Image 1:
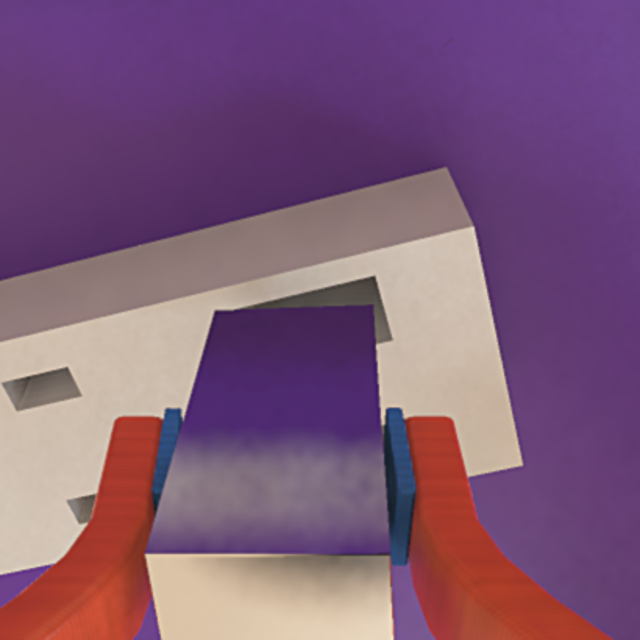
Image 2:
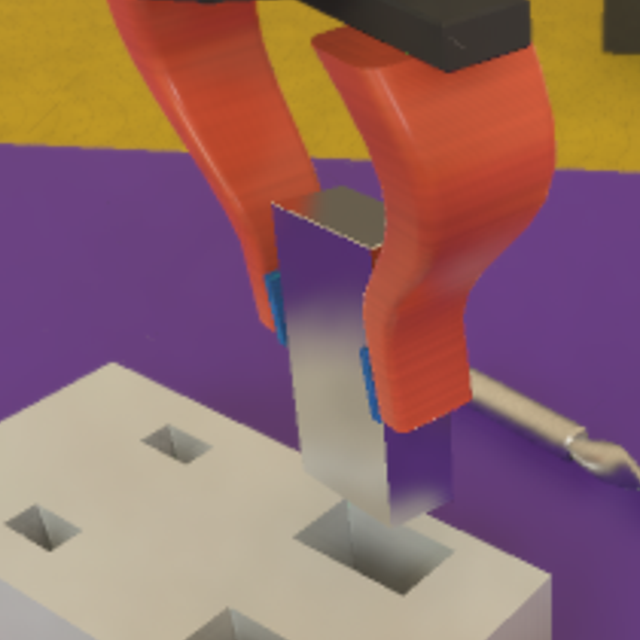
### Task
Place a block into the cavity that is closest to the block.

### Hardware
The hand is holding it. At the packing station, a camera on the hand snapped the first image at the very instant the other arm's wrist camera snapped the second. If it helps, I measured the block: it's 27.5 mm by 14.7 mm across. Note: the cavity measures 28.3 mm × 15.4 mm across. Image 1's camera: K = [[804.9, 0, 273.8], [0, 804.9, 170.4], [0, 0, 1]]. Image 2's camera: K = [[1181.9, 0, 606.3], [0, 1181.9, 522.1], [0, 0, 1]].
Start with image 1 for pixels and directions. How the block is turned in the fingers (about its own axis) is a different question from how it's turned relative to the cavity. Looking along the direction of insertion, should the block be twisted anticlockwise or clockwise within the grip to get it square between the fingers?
clockwise
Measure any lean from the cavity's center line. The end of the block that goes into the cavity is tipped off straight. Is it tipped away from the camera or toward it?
away
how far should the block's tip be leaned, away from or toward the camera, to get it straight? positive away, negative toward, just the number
-5°
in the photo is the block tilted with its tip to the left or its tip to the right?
right
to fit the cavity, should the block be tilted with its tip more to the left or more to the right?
left
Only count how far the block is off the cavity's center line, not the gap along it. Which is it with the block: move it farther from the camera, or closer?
Move it farther from the camera, 4.3 mm.
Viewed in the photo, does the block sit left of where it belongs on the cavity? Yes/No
Yes
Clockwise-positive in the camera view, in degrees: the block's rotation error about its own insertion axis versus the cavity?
11°
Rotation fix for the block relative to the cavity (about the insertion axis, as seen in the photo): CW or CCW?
CCW
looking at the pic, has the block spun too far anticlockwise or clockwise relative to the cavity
clockwise
